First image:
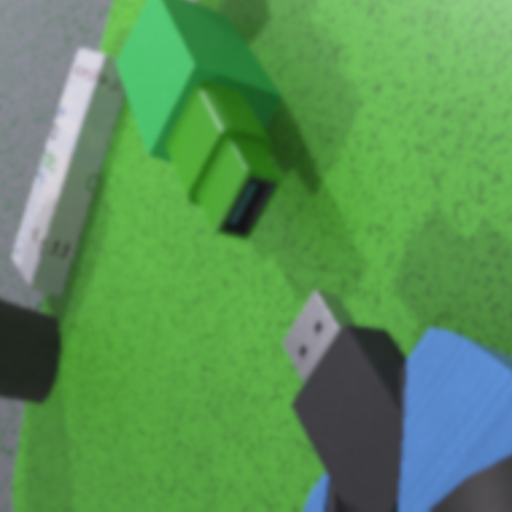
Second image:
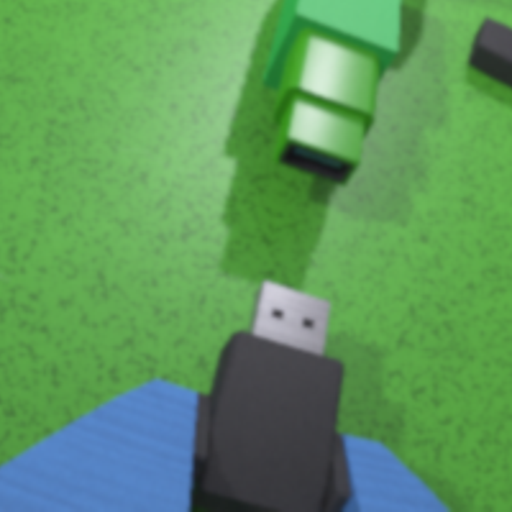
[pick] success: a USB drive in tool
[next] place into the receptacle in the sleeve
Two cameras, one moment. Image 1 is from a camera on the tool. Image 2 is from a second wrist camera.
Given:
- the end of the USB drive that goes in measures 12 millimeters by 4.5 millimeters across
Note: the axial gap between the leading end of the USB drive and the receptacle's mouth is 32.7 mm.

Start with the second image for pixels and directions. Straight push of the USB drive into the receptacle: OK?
Yes. It's lined up and straight, so guide it straight in.
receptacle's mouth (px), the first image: x=248, y=207
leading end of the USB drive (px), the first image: x=309, y=318
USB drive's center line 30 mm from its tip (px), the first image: x=389, y=451
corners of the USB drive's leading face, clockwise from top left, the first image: x=314, y=288, x=337, y=293, x=304, y=345, x=281, y=342
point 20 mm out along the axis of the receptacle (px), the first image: x=282, y=271
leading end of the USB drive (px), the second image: x=293, y=297
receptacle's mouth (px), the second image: x=316, y=163
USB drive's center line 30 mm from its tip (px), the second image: x=263, y=455
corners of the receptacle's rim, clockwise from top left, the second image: x=291, y=144, x=350, y=165, x=340, y=181, x=282, y=160
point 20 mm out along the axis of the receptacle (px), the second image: x=302, y=240
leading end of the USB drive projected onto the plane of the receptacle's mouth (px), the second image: x=316, y=163
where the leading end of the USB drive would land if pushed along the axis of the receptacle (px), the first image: x=248, y=207
